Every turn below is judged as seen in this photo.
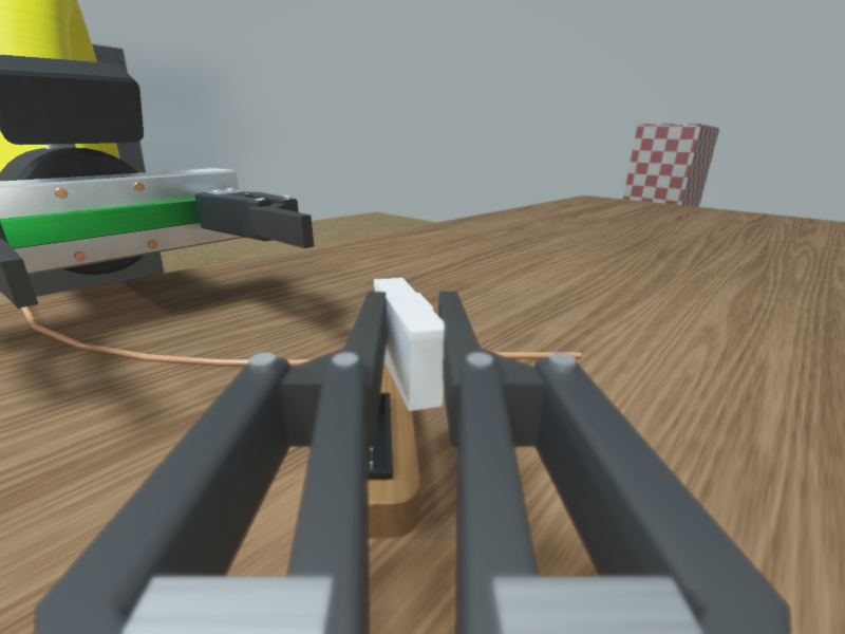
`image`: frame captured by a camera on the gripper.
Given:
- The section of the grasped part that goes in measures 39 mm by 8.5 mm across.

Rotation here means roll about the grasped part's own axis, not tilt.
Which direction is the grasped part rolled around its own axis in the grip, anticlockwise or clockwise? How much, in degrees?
16° anticlockwise
